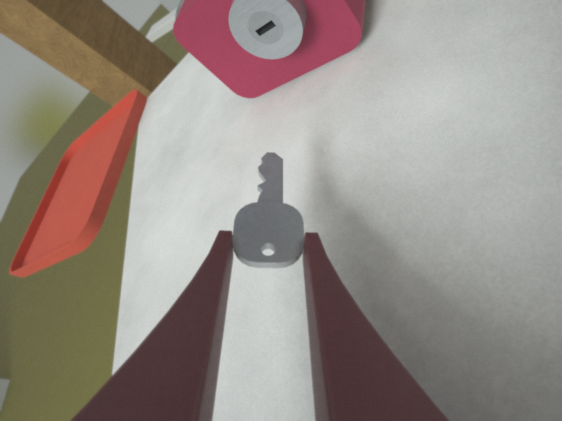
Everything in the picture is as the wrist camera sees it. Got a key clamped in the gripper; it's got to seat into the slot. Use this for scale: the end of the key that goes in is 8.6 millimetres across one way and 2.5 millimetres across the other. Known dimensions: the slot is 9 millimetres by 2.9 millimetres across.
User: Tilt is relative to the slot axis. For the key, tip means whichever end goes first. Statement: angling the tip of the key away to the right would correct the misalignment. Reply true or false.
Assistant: true
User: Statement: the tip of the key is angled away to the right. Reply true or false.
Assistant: false
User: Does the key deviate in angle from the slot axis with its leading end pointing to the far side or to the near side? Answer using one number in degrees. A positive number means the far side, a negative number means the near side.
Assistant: 13
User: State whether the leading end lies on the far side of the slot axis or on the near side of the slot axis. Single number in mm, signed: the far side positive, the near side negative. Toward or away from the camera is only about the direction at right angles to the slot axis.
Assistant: 3.7
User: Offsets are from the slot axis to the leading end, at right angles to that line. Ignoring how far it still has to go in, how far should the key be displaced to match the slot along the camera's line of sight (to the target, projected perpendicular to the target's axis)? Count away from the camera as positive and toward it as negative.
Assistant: -3.7 mm
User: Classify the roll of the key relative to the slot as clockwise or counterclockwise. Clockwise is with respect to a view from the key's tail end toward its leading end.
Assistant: Clockwise
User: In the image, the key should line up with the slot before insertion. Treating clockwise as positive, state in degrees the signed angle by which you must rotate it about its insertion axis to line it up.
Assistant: -41°
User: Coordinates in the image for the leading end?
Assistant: (270, 154)
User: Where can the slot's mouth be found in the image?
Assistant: (265, 28)
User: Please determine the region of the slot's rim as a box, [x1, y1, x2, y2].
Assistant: [255, 19, 276, 36]
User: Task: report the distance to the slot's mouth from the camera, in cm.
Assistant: 15.7 cm
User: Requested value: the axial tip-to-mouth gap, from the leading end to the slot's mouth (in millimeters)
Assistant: 54.6 mm
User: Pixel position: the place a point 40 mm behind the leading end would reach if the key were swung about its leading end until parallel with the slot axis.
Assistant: (246, 264)
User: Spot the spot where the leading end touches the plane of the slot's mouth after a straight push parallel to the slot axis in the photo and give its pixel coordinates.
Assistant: (295, 45)
